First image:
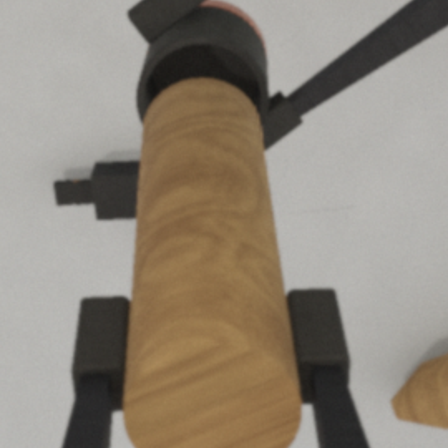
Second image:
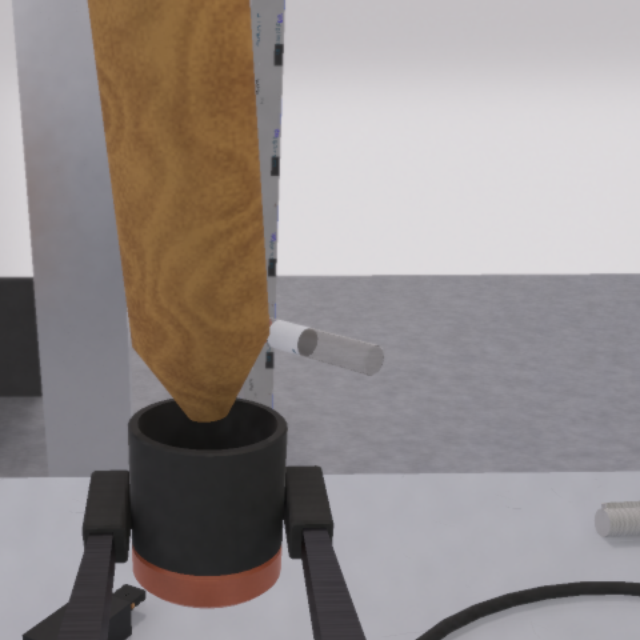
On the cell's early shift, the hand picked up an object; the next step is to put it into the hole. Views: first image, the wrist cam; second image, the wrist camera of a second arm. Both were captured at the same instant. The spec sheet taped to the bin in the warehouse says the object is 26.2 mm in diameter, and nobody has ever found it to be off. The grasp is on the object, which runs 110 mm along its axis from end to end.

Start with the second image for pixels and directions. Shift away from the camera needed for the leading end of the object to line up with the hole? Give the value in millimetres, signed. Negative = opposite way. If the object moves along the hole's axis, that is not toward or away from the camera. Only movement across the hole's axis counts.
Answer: 0
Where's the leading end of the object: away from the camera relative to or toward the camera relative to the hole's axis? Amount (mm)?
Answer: 0 mm
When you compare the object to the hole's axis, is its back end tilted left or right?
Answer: left
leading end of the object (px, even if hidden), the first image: (200, 104)
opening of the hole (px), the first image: (202, 101)
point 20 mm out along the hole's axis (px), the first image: (198, 132)
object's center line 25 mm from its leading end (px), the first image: (202, 152)
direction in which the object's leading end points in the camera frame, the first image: [-0.02, -0.55, 0.84]
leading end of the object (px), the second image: (208, 414)
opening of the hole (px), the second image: (207, 422)
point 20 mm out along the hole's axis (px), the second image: (208, 322)
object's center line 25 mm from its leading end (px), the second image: (196, 288)
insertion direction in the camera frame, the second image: [0.00, 0.91, 0.40]
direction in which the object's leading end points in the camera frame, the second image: [0.09, 0.91, 0.40]
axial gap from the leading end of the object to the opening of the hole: 1 mm
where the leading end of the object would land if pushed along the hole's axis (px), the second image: (208, 421)
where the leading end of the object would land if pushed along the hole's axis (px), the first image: (200, 101)
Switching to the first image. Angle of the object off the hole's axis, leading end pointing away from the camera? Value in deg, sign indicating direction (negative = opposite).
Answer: -4
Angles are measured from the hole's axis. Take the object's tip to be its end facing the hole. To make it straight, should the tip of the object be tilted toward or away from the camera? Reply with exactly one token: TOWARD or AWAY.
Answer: AWAY
